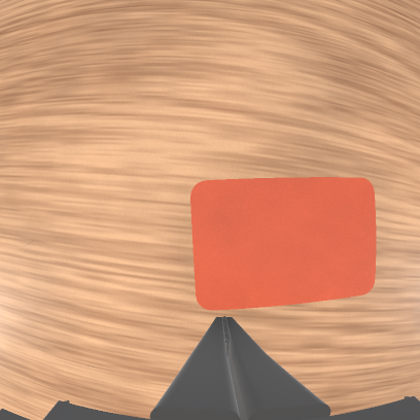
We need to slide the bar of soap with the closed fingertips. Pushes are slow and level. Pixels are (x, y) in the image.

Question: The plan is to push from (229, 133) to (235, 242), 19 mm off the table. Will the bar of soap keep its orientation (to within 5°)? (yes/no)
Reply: no
